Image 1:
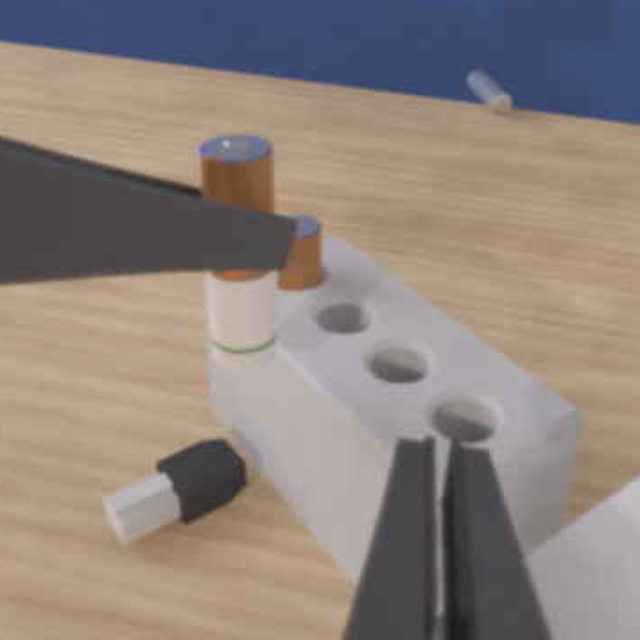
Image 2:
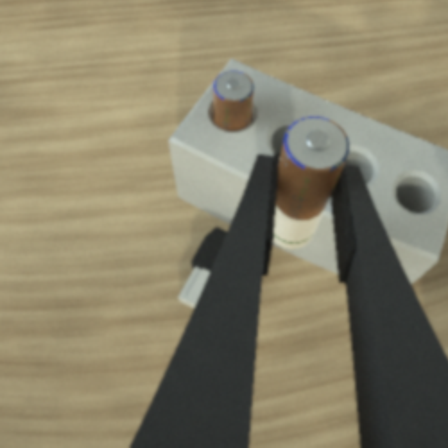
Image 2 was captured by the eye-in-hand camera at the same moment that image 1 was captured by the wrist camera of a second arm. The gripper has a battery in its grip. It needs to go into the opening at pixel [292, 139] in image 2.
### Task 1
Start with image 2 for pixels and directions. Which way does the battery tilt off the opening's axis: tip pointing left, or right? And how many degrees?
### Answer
0°
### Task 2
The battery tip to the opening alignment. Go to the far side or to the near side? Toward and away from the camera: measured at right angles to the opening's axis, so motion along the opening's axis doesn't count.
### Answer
Far side
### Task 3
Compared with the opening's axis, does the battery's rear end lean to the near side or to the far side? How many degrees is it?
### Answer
Near side, 1°
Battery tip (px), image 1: (245, 352)
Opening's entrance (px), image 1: (344, 314)
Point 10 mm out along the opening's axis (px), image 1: (345, 282)
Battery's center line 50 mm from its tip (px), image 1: (236, 146)
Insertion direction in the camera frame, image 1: [-0.07, 0.90, 0.43]
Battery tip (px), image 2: (290, 227)
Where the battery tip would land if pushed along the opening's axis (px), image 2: (286, 240)
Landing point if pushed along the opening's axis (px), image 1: (247, 393)
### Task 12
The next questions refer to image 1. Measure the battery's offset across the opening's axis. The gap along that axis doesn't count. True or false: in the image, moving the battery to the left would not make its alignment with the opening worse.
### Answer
False
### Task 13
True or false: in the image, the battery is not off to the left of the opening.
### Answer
False
